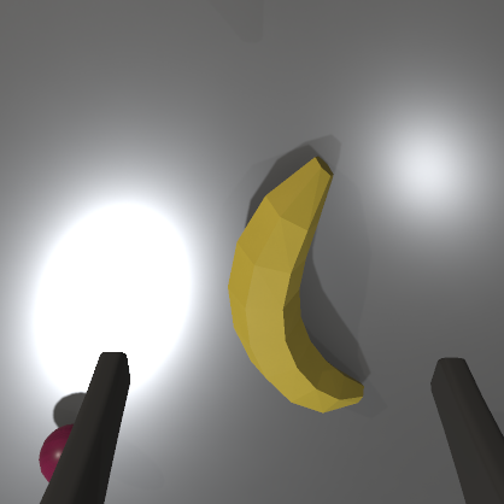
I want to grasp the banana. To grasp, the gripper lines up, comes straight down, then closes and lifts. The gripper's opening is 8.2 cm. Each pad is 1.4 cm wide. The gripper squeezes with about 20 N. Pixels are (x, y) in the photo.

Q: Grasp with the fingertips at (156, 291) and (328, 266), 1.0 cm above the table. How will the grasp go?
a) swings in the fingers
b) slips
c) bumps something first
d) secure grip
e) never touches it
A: d
